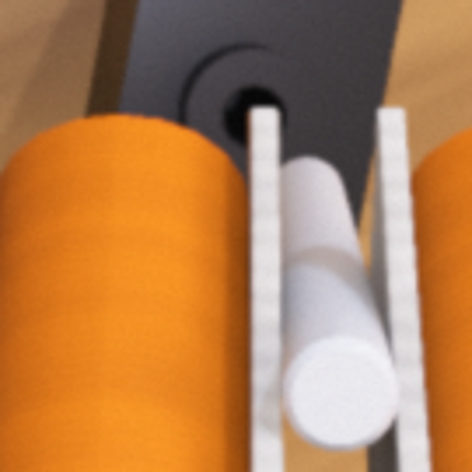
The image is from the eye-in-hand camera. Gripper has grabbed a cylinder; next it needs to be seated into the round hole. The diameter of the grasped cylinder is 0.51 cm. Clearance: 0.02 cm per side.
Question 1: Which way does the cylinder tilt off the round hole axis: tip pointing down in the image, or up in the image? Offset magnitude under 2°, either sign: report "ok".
ok
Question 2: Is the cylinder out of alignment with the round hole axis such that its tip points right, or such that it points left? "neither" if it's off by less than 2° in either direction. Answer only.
Right
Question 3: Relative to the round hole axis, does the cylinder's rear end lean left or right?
Left
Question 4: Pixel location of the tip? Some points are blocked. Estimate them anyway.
[305, 194]
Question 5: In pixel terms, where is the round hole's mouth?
[254, 117]
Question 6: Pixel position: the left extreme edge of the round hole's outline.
[224, 117]
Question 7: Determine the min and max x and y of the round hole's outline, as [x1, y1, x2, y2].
[224, 87, 283, 147]
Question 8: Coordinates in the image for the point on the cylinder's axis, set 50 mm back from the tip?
[331, 342]
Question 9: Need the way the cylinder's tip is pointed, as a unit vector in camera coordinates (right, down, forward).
[0.00, -0.10, 0.99]
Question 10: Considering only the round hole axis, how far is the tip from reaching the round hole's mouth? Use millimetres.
Hard to tell from nearly end-on: about 47 to 71 mm. A side view would help.
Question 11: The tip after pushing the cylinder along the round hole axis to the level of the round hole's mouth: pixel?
[206, 111]
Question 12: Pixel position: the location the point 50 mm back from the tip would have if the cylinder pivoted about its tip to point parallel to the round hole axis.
[469, 331]
